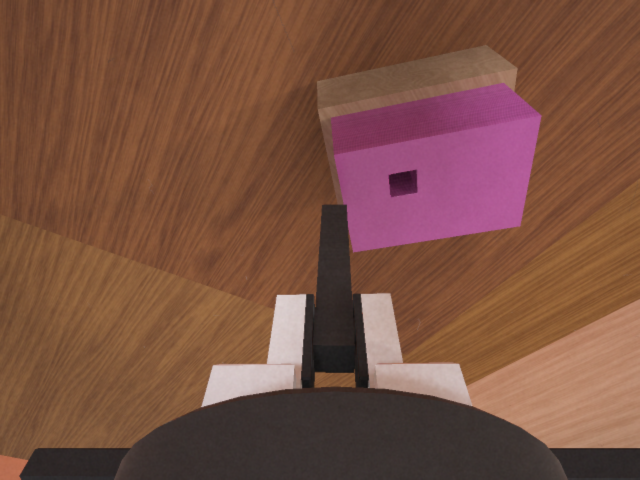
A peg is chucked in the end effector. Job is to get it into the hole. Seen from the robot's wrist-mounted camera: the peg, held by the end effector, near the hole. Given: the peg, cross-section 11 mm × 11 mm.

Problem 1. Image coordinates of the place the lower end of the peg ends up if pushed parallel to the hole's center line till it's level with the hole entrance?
(333, 202)

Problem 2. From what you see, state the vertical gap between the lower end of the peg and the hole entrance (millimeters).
10.5 mm

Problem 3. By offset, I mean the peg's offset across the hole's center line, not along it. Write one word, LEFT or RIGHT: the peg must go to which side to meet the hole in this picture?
RIGHT

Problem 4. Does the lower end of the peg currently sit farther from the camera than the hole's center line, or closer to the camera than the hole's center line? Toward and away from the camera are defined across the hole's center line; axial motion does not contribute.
Farther

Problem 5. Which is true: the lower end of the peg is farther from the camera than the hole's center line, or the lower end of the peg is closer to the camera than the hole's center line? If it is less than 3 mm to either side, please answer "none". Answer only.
none

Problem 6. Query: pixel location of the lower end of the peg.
(334, 215)

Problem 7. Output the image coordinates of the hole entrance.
(403, 184)

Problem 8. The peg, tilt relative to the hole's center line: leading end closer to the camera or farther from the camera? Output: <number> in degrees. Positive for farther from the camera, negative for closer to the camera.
9

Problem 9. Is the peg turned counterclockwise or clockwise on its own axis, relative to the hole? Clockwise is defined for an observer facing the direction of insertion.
Clockwise

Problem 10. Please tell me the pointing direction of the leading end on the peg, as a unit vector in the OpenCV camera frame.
[0.03, -0.54, 0.84]
